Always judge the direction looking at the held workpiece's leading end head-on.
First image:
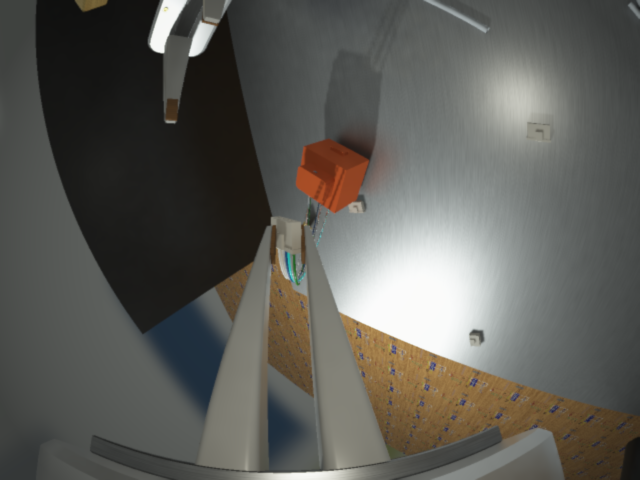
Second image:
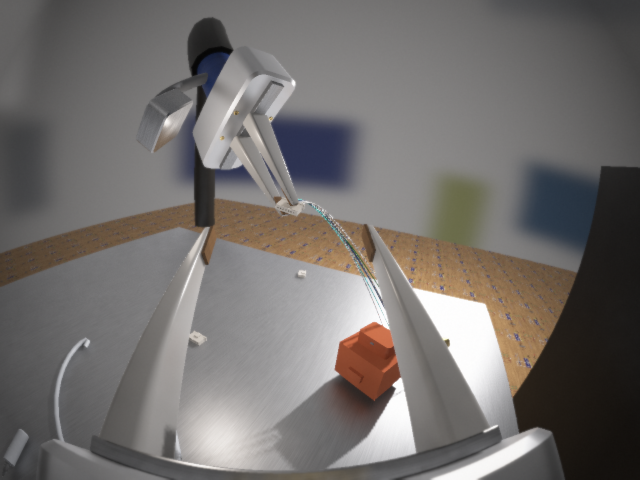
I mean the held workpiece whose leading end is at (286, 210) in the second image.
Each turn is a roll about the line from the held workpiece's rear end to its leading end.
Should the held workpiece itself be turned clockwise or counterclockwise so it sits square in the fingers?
Clockwise
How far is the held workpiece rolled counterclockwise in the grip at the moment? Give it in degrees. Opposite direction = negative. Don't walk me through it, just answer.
31
